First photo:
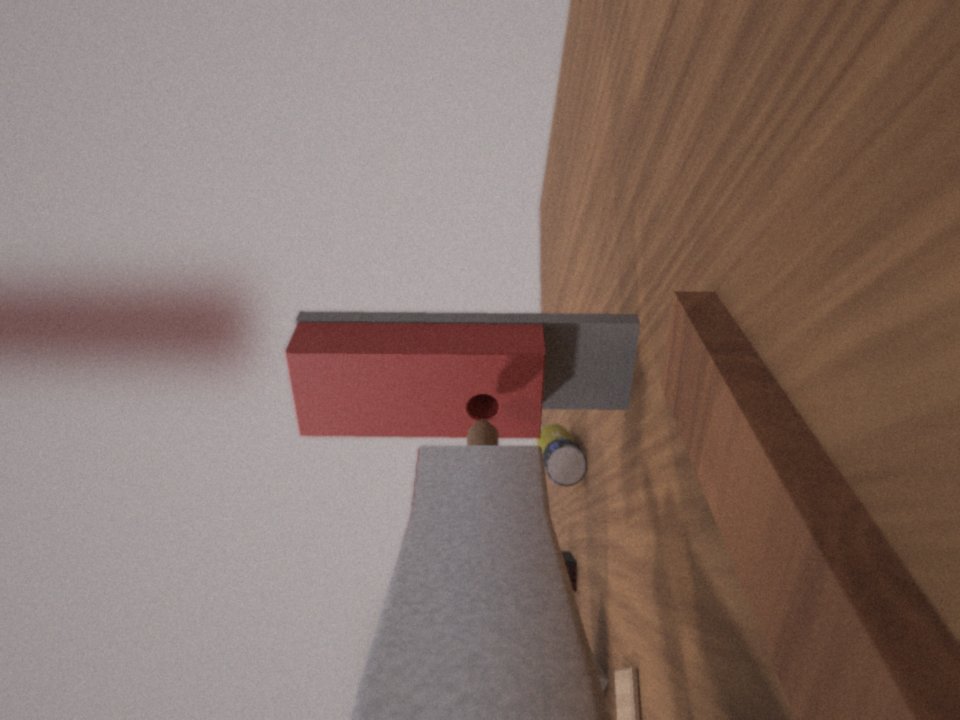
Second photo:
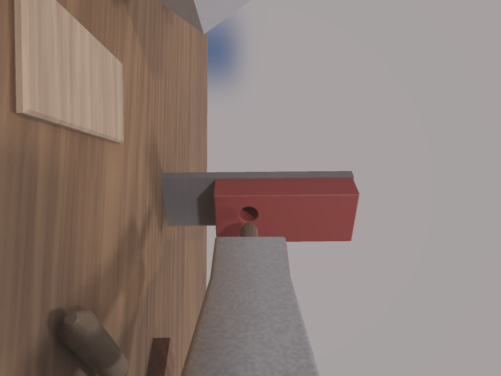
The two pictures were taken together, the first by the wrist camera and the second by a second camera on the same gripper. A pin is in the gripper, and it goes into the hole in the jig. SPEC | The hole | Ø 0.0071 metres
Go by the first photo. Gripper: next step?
It's lined up and straight, so guide it straight in.
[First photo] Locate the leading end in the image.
(483, 422)
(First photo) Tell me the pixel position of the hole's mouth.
(483, 407)
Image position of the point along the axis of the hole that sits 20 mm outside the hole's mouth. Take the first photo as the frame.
(481, 468)
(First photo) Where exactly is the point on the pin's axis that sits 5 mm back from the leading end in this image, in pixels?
(482, 437)
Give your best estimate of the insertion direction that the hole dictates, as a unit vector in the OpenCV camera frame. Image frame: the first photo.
[0.02, -0.55, 0.84]
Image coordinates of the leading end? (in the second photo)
(248, 224)
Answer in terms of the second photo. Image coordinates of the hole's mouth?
(248, 214)
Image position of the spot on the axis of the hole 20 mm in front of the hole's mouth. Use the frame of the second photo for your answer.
(249, 249)
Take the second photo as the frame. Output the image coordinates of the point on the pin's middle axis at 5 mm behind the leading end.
(248, 232)
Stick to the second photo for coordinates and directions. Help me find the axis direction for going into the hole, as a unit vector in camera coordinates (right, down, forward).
[-0.02, -0.55, 0.84]
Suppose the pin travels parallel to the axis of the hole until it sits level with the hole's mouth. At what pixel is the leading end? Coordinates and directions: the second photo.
(248, 215)
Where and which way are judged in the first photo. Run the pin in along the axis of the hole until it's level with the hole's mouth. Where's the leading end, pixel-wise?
(483, 407)
